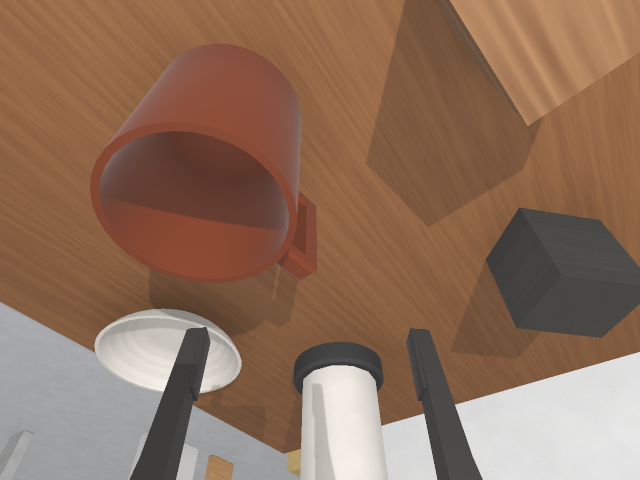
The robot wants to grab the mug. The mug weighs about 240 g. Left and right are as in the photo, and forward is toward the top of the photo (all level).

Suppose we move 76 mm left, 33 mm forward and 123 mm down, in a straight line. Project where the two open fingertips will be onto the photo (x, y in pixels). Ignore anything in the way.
(89, 85) and (220, 87)

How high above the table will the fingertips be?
24 mm

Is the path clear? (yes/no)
no

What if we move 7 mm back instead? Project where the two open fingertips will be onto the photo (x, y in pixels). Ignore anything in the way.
(213, 347) and (404, 348)

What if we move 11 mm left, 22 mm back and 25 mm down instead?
(202, 315) and (361, 316)

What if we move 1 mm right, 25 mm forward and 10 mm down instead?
(202, 256) and (416, 258)

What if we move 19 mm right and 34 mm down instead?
(274, 260) and (440, 261)
